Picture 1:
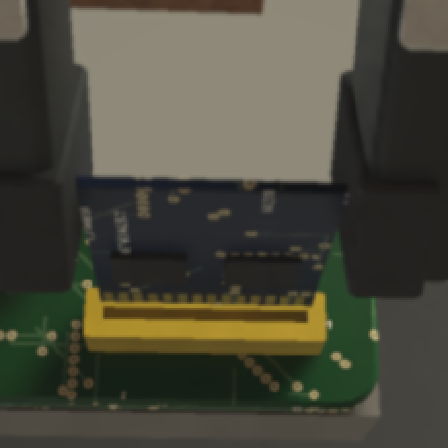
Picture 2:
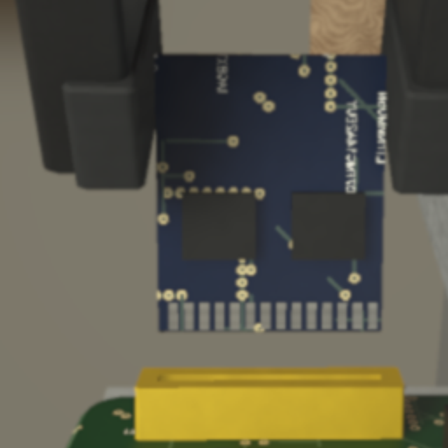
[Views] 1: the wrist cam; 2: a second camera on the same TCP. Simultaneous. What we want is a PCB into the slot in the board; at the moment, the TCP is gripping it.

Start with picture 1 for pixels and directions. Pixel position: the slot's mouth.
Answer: [205, 314]
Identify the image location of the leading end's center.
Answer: [207, 299]
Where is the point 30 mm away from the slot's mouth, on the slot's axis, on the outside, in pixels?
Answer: [209, 232]
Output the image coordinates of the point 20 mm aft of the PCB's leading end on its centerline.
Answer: [209, 243]
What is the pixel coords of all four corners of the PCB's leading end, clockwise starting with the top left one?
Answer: [101, 291], [311, 296], [311, 306], [101, 302]
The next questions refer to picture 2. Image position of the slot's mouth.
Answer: [270, 377]
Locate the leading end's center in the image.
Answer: [270, 330]
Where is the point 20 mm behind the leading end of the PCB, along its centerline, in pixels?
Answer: [270, 180]
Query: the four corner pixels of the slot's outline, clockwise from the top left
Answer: [159, 374], [380, 374], [382, 379], [157, 380]
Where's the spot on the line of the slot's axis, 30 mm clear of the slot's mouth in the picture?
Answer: [271, 153]
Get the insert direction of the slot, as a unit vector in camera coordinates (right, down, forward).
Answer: [-0.01, 0.99, 0.13]
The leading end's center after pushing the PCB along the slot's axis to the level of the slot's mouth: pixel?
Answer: [270, 377]
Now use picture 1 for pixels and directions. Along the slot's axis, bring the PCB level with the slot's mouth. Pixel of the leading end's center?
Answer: [206, 314]
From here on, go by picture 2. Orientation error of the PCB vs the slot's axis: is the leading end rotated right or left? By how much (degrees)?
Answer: 0°
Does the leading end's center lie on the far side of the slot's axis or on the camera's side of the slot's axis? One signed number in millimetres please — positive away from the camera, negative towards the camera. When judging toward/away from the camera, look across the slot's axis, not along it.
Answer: 0.0
